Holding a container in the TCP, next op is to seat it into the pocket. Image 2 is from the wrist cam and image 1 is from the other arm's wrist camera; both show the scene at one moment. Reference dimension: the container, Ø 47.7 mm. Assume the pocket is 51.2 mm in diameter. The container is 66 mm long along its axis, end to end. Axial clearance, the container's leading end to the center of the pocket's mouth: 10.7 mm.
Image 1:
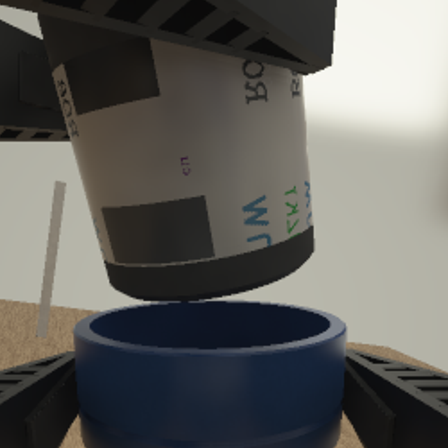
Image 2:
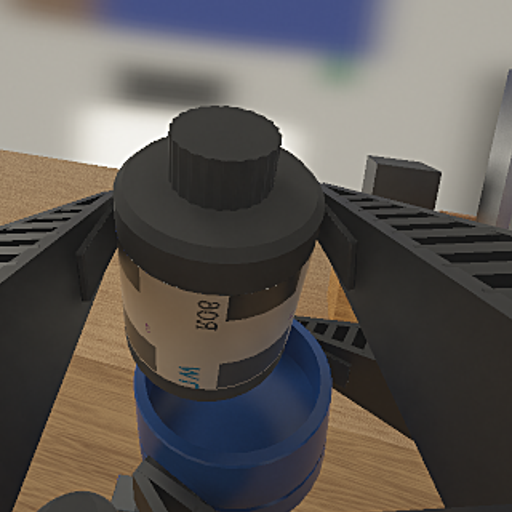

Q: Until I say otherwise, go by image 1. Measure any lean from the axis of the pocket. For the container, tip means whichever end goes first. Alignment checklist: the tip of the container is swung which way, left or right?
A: right

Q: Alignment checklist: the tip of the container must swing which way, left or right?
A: left

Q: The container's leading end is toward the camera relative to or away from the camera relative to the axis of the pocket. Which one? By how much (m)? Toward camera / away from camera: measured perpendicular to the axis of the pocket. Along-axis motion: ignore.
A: Away, 0.0095 m

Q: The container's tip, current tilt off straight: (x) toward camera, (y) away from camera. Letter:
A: y

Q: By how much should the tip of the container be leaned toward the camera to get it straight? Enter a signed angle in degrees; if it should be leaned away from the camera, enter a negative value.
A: 12°
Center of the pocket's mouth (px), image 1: (210, 318)
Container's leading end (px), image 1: (211, 266)
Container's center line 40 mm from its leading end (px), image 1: (179, 74)
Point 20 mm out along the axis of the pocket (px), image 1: (209, 225)
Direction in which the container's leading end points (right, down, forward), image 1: [0.16, 0.90, 0.39]
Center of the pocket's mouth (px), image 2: (232, 363)
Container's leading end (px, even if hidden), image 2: (206, 320)
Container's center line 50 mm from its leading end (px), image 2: (219, 188)
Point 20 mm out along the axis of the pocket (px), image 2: (232, 307)
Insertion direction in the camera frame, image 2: [0.00, 0.95, 0.32]
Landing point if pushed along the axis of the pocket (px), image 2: (207, 348)
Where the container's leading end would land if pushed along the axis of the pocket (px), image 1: (212, 311)

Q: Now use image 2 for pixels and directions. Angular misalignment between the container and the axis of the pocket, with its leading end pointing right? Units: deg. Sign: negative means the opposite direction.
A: -5

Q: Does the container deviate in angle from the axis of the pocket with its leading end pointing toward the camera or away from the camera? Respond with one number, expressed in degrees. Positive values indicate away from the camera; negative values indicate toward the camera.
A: 14
